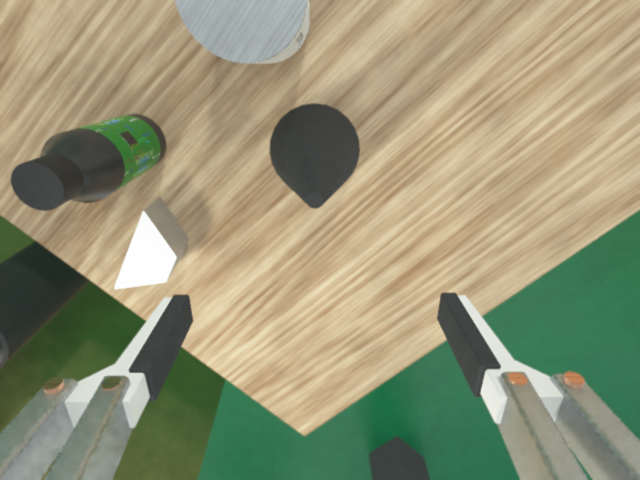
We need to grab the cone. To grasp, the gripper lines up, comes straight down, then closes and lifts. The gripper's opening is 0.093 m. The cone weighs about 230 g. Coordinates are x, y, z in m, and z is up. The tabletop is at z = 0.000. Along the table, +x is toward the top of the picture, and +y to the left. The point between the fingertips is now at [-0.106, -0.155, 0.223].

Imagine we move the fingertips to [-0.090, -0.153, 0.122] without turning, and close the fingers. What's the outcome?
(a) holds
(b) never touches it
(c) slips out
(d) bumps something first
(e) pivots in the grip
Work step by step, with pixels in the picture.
Open fingertips: [232, 187] and [388, 187]
Their height above the table: 0.122 m
Way in: clear.
The fingers overlap it by 0.015 m from their tips.
Width at the pads: 0.017 m
Once gripped, the pads press on it about 15° from head-on.
Weight: about 230 g
Center of mass: [314, 160], 0.003 m horizontally from the middle of where it's gripped
The pads can hold that.
Answer: a

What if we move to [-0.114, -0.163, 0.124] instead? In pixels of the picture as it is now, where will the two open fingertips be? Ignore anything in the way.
[252, 226] and [402, 225]

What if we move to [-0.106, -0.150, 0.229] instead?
[174, 316] and [429, 314]

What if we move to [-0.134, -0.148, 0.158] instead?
[219, 282] and [385, 281]

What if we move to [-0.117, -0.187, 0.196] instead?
[282, 293] and [486, 291]

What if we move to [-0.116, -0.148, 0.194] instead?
[198, 288] and [401, 287]

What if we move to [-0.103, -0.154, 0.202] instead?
[202, 273] and [422, 272]

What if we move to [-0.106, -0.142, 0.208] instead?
[169, 287] and [395, 285]

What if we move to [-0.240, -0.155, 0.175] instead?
[242, 441] and [389, 439]
